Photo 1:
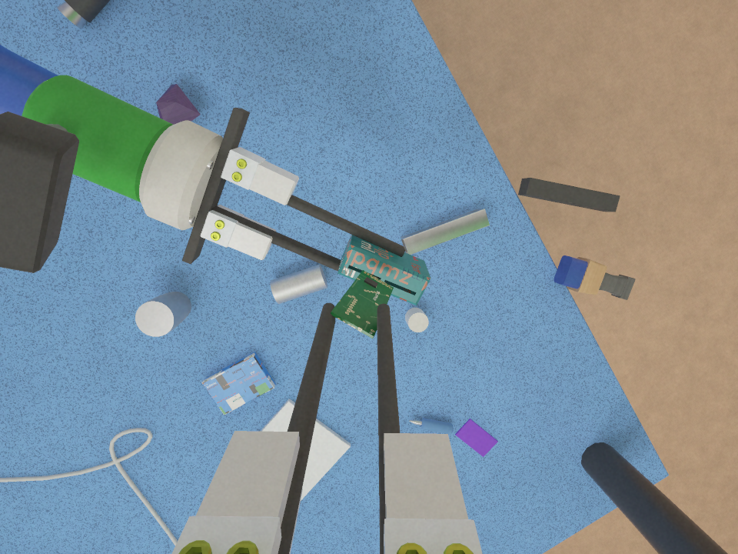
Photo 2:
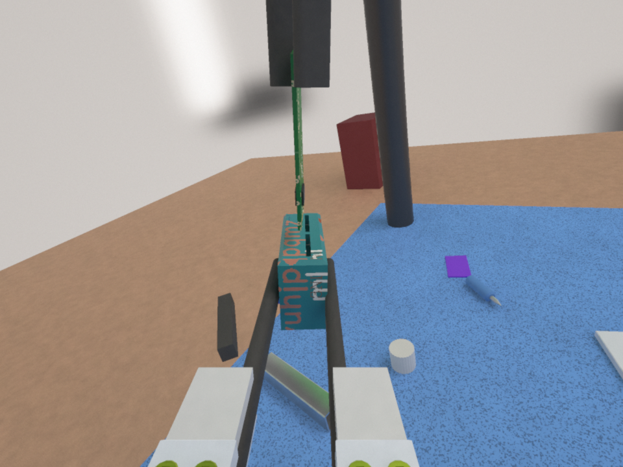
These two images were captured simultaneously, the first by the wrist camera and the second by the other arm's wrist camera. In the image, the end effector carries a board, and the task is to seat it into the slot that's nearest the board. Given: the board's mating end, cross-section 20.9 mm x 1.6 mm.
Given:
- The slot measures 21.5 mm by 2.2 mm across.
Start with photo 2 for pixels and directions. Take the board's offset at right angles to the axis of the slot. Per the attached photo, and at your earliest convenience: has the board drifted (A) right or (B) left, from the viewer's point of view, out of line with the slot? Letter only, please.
B

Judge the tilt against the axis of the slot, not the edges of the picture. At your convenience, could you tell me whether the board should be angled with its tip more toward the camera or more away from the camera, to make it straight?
Toward

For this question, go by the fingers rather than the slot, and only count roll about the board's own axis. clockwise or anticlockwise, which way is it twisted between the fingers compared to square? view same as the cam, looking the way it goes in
clockwise

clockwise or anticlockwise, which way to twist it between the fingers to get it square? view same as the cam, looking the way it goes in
anticlockwise

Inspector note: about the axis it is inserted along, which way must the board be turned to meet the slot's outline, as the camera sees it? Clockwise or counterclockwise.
counterclockwise

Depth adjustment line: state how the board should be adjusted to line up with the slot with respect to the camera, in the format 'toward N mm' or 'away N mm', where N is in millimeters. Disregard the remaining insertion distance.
toward 7.4 mm

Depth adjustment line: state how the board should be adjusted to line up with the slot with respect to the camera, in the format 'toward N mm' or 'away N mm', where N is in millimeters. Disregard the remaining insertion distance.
toward 7.4 mm

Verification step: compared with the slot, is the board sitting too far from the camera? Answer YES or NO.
YES
